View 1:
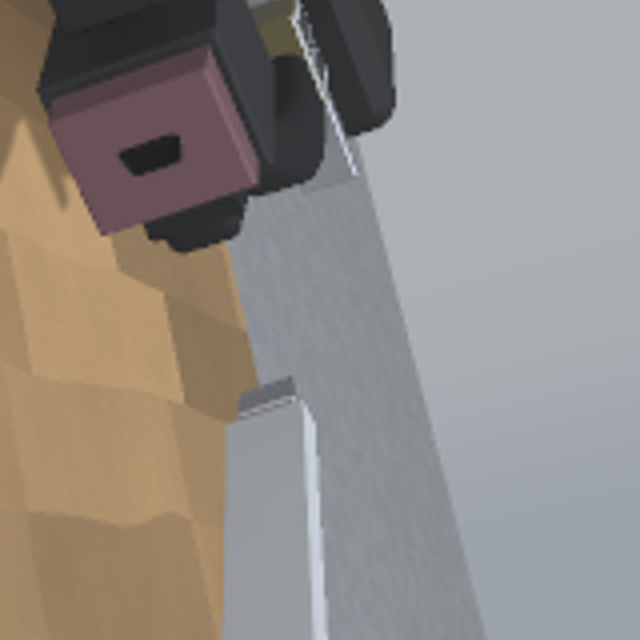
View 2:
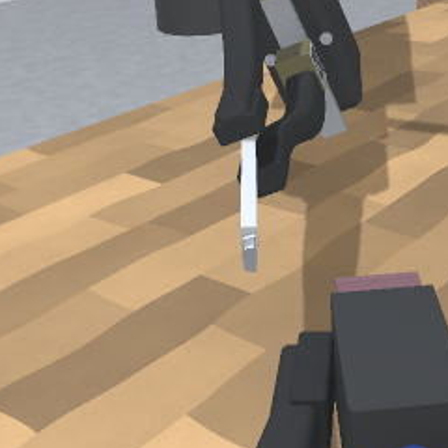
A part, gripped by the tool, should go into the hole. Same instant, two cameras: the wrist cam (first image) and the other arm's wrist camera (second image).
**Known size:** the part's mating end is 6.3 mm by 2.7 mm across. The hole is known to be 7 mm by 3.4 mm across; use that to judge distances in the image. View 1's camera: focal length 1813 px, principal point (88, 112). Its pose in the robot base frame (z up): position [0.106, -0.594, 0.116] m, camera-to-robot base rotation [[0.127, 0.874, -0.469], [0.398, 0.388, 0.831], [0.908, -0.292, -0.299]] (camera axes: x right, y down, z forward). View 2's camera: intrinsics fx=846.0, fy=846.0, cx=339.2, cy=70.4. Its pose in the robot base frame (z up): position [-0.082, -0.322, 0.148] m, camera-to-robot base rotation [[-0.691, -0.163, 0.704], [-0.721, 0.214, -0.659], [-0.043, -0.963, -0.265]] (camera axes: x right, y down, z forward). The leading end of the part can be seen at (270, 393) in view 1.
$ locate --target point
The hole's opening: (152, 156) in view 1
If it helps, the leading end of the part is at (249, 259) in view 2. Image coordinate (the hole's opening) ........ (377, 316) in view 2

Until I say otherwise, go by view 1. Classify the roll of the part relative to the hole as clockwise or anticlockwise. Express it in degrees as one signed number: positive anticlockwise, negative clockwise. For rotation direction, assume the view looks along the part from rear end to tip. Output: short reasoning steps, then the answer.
Across its tip, its midline runs from (243, 402) to (296, 384)
Matched to the hole, that would run from (243, 401) to (297, 385)
So it's rolled about 2° anticlockwise
Answer: +2

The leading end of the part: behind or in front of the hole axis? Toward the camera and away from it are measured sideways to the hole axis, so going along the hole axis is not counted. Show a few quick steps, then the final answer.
View 1: tip at (270, 393), hole at (152, 156)
View 2: tip at (249, 259), hole at (377, 316)
Let g be the gap along the axis, d the offset away from view 1's camera, and s the offset to the right in view 1
s ≈ 14.0 mm
In view 1 it looks 23.7 mm out along the axis: 0.45 g + 0.89 d - 0.07 s = 23.7
In view 2 it looks 16.6 mm out along the axis: 0.59 g - 0.2 d + 0.78 s = 16.6
Solving: g = 16.2 mm, d = 19.5 mm
Answer: Behind

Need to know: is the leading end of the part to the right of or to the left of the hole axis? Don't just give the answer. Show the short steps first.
Tip at (270, 393), hole at (152, 156)
Gap along the axis ≈ 15.9 mm
Pushed straight in, it lands at (269, 315)
Its miss has a component of 124.8 px to the right
Scale that way ≈ 8.89 px/mm
Offset = 124.8 / 8.89 = 14.0 mm
Answer: Right
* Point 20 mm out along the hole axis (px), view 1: (141, 244)
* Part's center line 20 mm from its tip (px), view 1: (272, 510)
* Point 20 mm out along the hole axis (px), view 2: (363, 260)
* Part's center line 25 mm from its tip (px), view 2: (249, 201)
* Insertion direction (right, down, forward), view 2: [0.10, 0.32, -0.94]
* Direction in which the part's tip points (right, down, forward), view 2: [0.10, 0.33, -0.94]
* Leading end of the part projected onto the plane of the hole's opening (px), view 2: (249, 306)

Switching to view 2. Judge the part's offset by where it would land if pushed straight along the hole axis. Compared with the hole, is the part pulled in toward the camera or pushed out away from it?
Pulled in

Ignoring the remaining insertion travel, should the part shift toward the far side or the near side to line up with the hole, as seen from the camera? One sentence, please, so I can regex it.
It should shift toward the far side.
